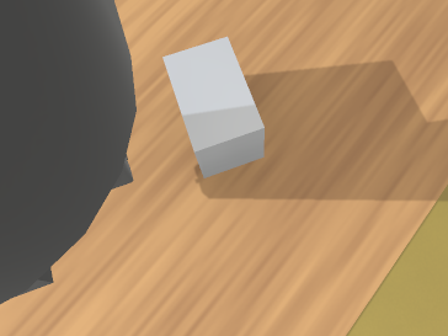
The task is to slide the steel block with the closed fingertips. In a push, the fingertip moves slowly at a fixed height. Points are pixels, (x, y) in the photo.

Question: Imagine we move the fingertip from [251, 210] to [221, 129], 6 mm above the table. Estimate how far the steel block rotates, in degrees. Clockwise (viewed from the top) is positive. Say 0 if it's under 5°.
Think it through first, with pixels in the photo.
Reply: In the photo, it goes mostly up.
The center of mass is at [215, 109]. Projected to the push's height, it's at [217, 118].
The push's line passes through the center of mass.
Pushing up, through the center of mass, slides it with almost no turn.
Answer: 0
